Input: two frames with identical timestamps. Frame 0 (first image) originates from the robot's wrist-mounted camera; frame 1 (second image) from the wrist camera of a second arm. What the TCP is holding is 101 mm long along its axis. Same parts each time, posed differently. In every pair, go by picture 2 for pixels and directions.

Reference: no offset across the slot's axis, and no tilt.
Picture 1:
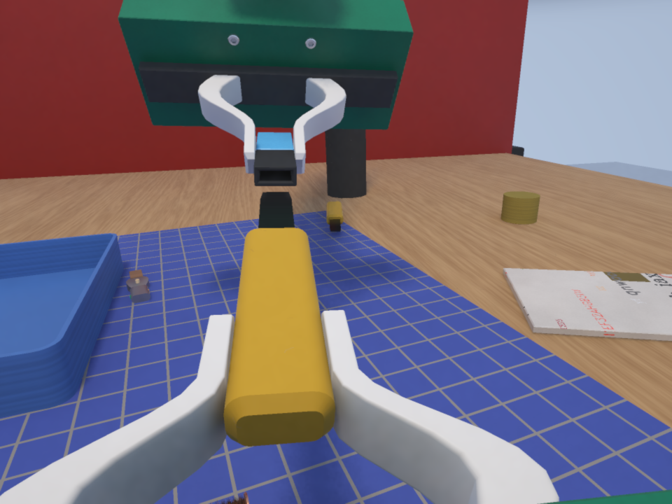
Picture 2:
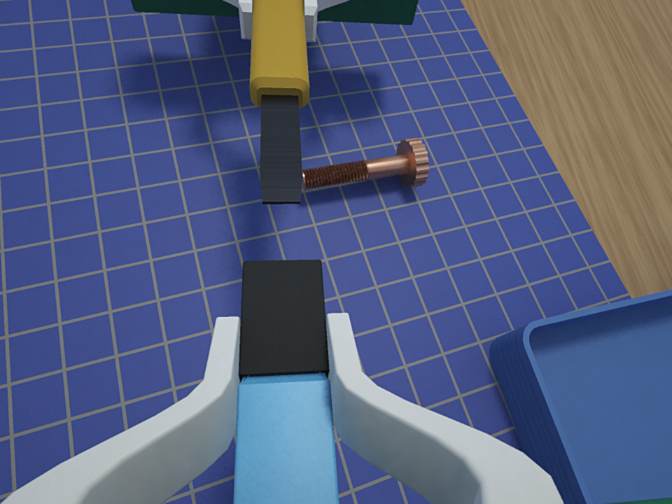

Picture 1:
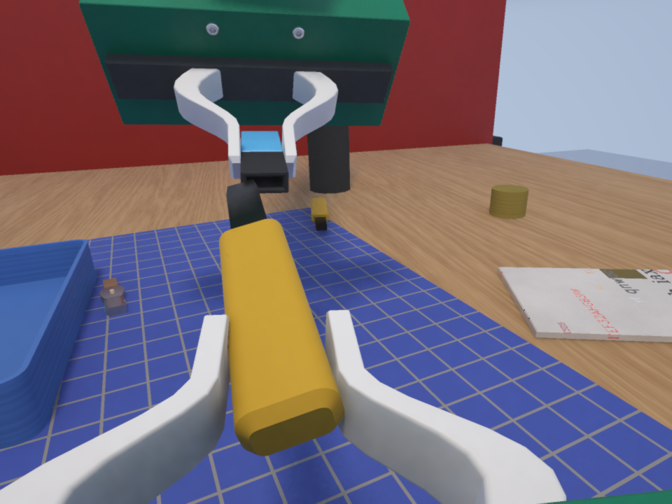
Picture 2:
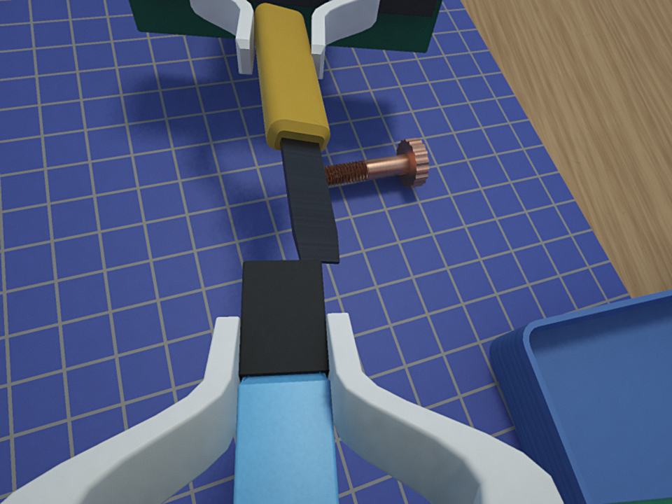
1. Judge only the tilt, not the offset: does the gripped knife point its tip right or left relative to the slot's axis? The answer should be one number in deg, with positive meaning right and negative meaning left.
+5

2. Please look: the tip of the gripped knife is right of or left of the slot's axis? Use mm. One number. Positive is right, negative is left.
+8

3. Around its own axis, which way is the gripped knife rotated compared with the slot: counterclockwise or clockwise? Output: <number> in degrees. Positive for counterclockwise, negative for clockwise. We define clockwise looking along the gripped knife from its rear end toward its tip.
+14

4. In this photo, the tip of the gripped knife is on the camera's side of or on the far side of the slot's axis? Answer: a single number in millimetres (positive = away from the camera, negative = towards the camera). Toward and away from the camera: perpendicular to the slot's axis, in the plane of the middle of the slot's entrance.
0

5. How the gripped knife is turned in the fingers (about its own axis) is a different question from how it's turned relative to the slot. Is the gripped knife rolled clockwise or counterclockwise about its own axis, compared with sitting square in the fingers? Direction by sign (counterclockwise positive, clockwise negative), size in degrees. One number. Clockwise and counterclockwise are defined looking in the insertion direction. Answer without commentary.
+14

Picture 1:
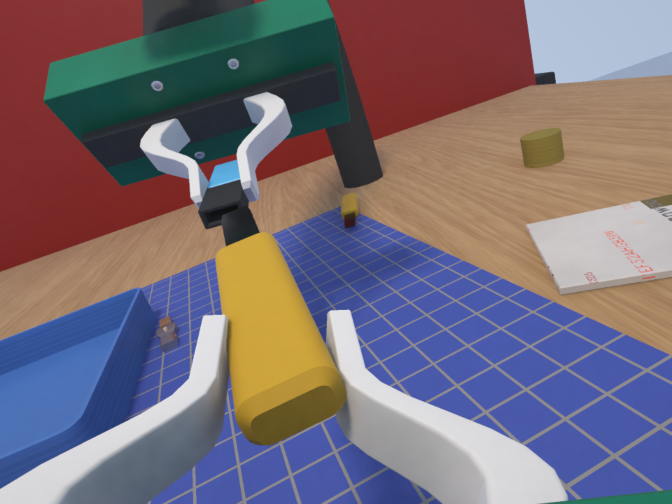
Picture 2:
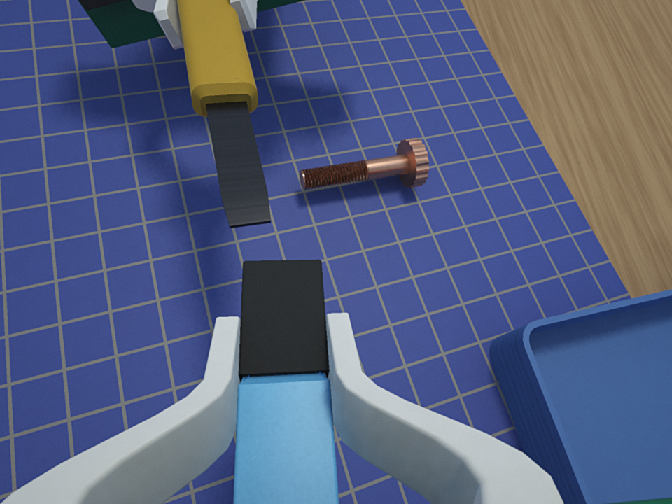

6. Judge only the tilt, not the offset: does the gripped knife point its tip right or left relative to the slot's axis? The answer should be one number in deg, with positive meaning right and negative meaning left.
+11

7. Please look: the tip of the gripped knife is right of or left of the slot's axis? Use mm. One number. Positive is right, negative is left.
-7

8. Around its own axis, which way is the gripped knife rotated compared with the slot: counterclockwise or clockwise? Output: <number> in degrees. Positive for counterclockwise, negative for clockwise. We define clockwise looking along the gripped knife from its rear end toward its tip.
+3

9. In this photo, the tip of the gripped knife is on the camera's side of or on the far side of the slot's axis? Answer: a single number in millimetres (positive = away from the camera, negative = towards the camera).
-3

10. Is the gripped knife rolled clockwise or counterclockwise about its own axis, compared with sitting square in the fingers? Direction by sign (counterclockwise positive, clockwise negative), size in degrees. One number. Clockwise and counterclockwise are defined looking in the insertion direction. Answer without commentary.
+20

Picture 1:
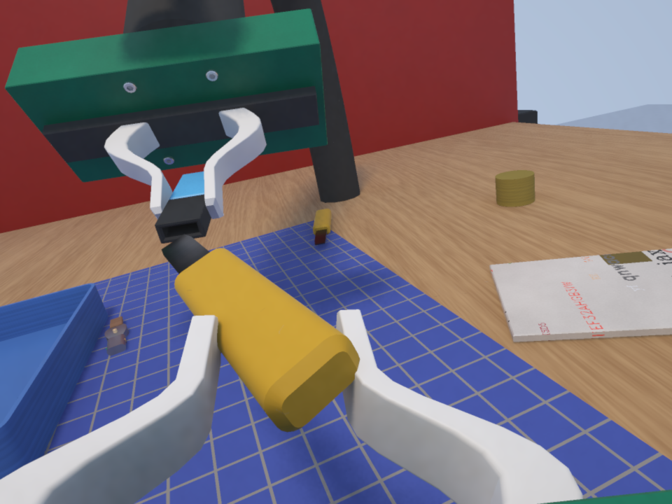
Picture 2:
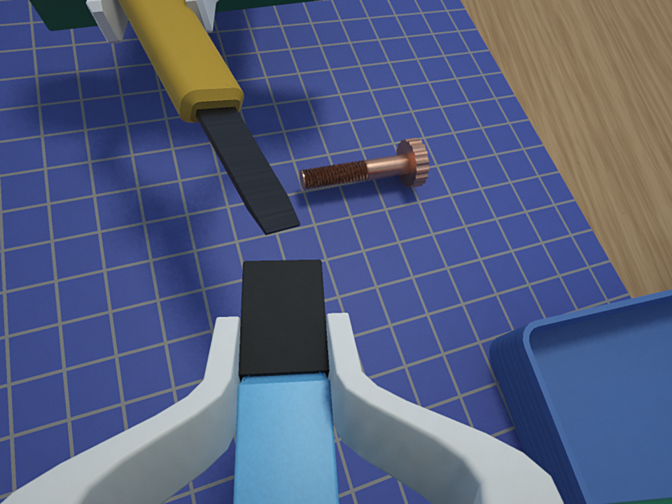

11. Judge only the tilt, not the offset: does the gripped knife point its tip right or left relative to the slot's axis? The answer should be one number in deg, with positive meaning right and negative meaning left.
+26

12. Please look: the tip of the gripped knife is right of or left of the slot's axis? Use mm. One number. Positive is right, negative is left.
0

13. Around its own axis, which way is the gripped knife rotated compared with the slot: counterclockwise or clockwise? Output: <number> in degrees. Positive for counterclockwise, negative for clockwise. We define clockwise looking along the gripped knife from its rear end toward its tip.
+17

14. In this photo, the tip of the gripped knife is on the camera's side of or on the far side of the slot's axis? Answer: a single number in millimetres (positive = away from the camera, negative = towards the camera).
0

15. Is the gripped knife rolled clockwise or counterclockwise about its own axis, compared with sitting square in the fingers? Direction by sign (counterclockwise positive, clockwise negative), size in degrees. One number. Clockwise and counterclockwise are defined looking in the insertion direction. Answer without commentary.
+29
